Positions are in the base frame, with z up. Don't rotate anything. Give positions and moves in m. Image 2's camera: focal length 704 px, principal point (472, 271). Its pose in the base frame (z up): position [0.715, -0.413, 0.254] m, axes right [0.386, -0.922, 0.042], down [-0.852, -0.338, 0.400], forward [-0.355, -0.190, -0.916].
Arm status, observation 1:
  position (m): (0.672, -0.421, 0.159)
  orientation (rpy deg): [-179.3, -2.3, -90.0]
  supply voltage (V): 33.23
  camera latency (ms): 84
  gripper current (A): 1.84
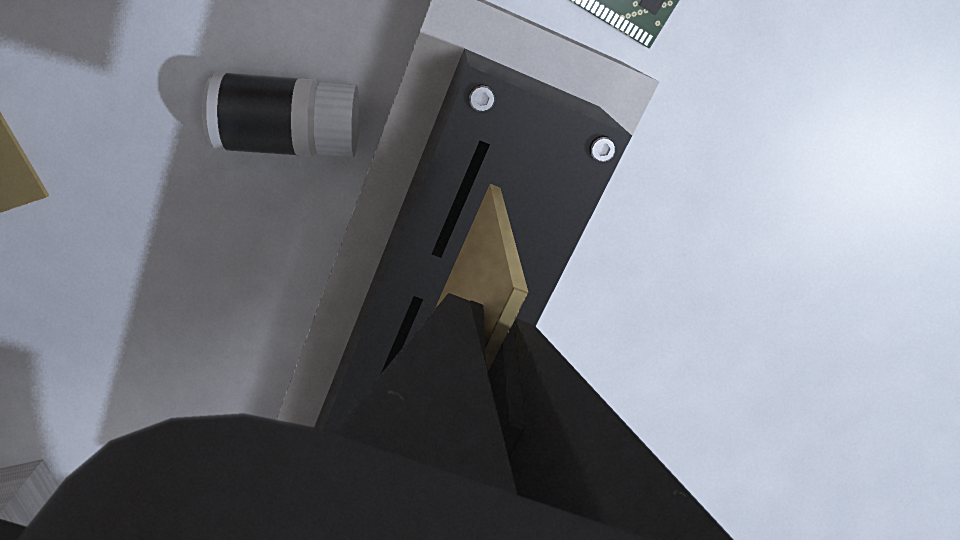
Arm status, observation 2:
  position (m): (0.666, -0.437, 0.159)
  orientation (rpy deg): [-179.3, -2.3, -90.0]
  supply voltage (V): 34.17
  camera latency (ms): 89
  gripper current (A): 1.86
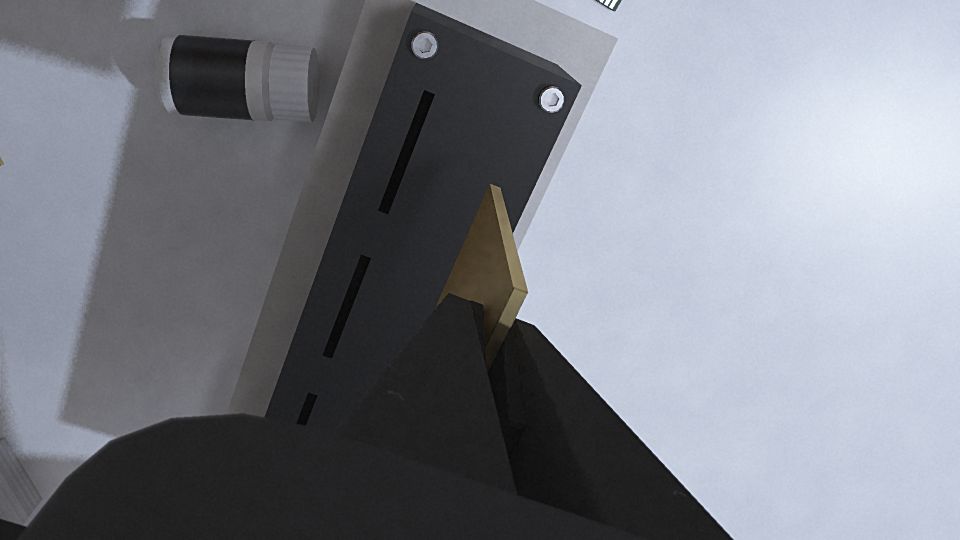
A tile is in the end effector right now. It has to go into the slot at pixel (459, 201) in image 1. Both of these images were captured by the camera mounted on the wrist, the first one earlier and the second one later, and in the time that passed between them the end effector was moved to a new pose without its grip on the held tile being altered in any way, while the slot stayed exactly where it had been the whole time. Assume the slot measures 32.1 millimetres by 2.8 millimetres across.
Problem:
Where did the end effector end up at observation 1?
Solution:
(0.672, -0.421, 0.159)
